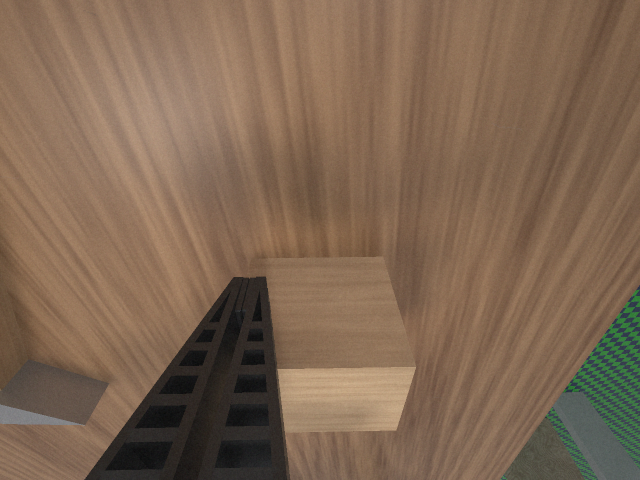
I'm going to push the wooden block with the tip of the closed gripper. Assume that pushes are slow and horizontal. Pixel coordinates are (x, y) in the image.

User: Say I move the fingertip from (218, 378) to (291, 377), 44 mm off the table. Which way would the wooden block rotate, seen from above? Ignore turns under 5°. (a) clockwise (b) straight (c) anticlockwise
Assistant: c
